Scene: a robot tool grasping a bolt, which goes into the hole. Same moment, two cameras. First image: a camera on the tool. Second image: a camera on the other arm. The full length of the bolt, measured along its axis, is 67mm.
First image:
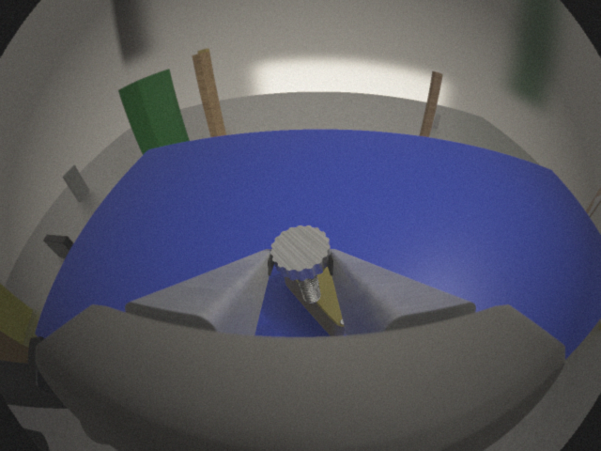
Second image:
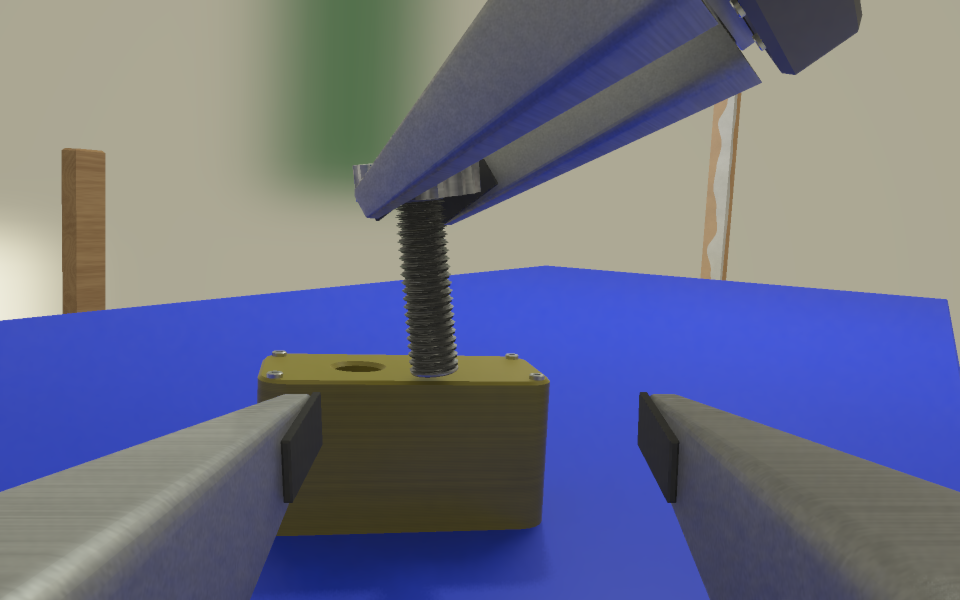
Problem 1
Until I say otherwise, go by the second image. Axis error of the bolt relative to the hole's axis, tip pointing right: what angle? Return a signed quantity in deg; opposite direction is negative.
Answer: 7
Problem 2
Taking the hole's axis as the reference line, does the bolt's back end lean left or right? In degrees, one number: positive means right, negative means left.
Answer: -7
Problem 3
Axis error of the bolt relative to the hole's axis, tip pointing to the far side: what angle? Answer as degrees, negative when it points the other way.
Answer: 3
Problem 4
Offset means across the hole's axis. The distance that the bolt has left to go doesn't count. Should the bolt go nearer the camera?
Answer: No
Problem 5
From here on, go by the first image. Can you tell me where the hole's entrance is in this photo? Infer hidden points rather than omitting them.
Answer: (315, 266)
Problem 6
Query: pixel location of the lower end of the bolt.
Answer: (311, 295)
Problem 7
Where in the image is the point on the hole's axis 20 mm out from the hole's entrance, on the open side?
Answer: (315, 254)
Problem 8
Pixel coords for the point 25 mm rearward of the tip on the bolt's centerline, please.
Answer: (308, 280)
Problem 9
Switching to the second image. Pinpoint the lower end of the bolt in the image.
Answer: (434, 371)
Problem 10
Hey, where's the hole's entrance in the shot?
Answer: (358, 366)
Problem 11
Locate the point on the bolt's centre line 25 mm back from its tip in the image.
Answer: (427, 294)
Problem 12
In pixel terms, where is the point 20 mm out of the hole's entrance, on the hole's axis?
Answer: (360, 308)
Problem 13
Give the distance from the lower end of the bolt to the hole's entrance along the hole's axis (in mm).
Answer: 3.3 mm
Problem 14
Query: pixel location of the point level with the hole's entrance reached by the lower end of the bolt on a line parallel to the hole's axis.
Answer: (434, 381)
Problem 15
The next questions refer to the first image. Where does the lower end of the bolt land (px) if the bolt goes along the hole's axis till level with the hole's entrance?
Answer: (311, 297)
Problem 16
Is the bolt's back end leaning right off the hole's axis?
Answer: no
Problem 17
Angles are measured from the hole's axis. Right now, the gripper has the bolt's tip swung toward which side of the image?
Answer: Right
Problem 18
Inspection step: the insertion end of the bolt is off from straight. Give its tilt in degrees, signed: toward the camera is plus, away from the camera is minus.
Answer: 4°
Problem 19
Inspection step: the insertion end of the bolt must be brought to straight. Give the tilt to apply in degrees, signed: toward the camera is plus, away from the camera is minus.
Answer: -4°
